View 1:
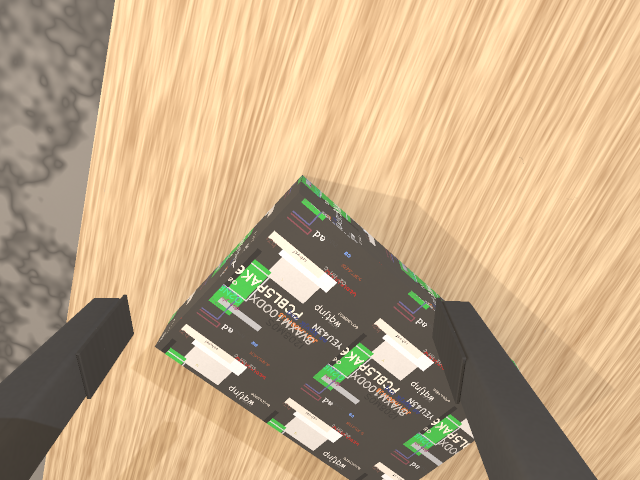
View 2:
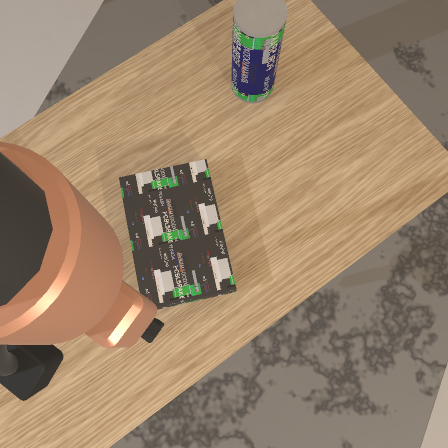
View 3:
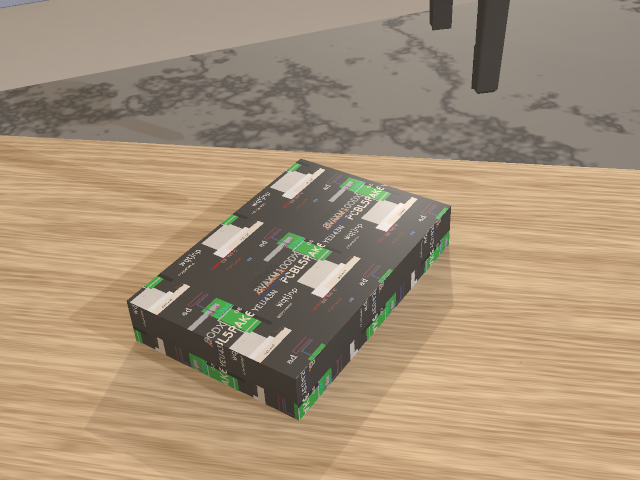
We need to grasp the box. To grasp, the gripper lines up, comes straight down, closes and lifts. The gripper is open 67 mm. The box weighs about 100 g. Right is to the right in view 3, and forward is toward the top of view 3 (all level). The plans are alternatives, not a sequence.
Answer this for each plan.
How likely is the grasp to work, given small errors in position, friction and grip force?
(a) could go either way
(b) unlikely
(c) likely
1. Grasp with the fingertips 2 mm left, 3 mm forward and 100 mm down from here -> b
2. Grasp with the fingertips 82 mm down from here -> b
